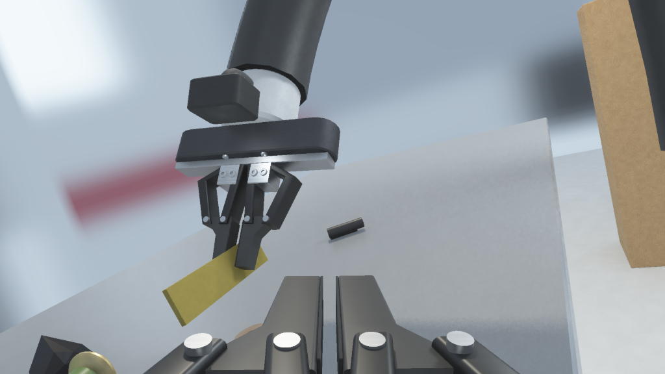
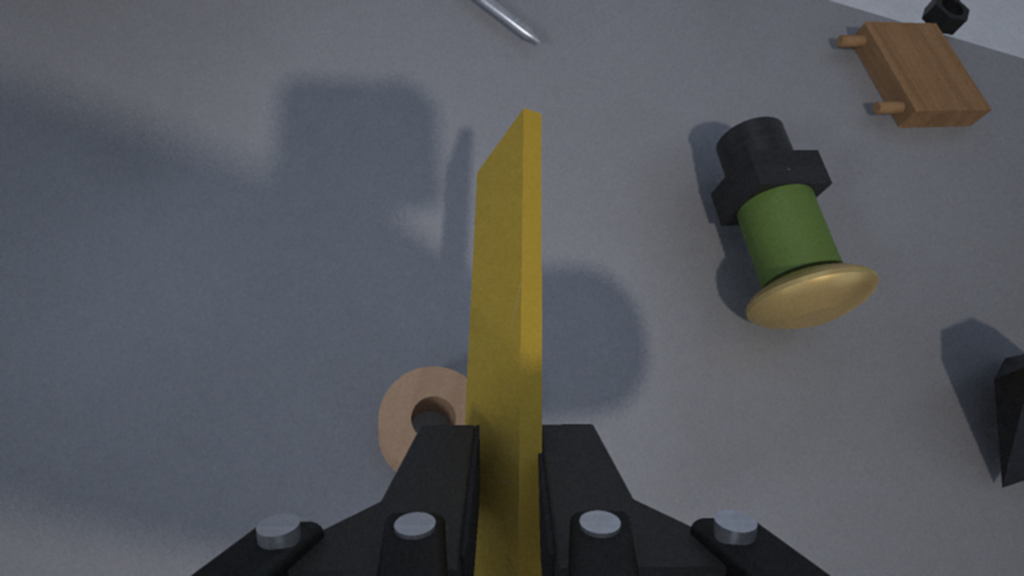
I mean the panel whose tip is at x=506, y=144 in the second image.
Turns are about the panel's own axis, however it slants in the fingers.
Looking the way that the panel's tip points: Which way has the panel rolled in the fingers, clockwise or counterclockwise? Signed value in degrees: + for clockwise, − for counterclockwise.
+24

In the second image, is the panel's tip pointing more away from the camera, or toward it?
Away
